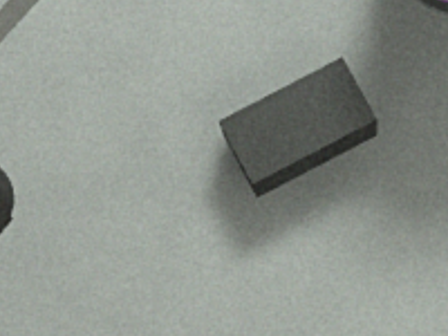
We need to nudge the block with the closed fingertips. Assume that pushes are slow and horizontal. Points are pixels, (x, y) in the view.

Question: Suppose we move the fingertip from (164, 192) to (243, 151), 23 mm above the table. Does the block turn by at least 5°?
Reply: No.
